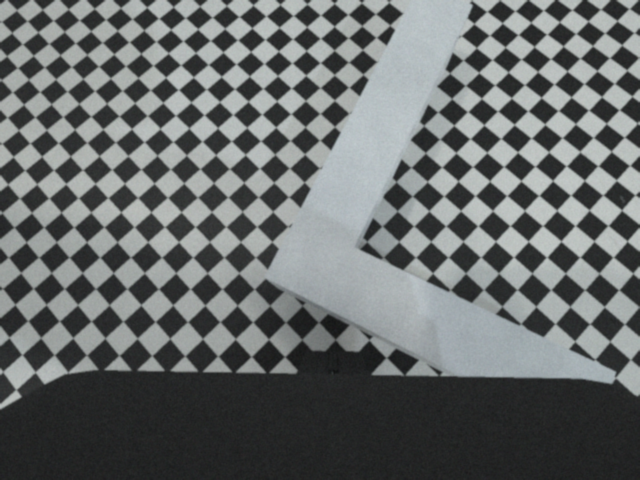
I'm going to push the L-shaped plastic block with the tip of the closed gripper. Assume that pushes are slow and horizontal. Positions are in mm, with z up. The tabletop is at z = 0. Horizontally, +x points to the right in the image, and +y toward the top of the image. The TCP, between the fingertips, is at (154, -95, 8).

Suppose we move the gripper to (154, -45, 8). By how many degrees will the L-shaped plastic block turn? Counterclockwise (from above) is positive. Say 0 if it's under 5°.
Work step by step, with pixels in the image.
The push goes from (332, 368) to (330, 232).
In the image, it goes mostly up.
The center of mass is at (401, 223). Projected to the push's height, it's at (397, 229).
The push's line passes left of the center of mass.
Pushing up, left of the center of mass, turns it clockwise.
Answer: -14

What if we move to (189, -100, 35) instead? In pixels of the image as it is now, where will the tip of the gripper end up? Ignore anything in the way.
(452, 395)

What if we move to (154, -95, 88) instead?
(332, 410)
